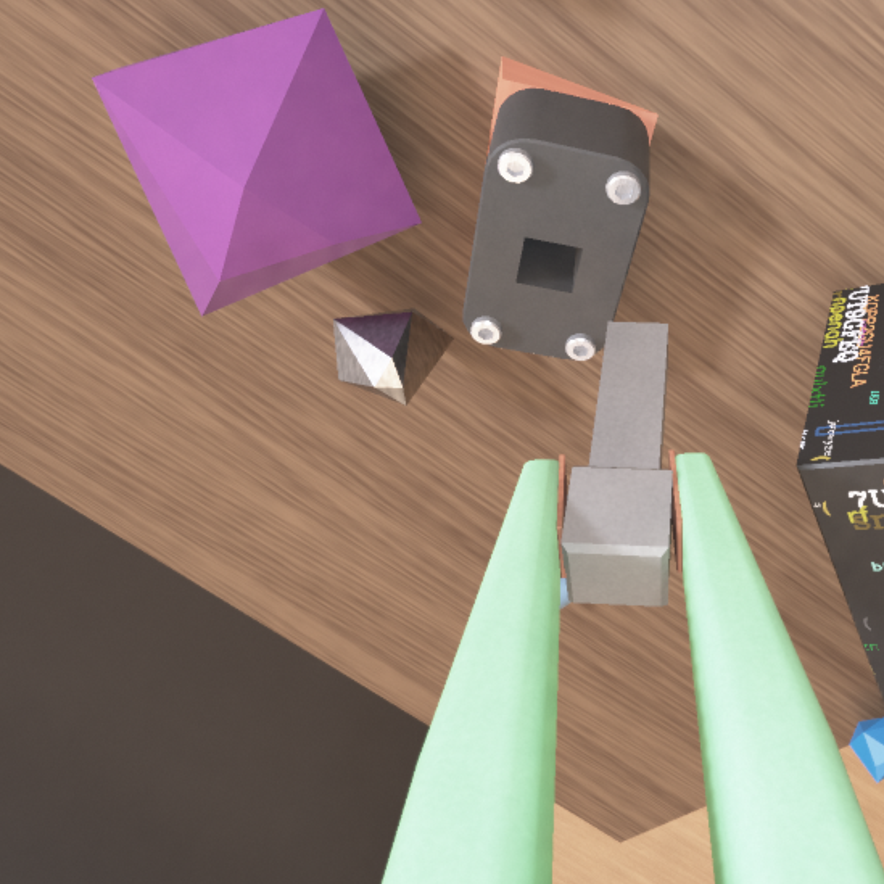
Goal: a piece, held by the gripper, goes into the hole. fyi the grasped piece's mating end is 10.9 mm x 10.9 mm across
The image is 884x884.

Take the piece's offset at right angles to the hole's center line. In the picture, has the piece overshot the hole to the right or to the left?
It has overshot to the right.
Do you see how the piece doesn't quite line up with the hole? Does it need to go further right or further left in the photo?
It needs to go further left.
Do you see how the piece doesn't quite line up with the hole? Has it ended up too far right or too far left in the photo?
It's ended up too far right.
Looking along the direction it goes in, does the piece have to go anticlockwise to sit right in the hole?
No
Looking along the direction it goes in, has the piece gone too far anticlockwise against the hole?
Yes
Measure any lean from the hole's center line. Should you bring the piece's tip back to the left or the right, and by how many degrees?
The left, 4°
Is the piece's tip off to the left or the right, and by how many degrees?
The right, 4°
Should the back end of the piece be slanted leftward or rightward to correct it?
It should be slanted rightward.
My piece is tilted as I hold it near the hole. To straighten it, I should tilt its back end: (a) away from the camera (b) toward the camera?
b
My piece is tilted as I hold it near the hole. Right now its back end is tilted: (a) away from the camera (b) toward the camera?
a
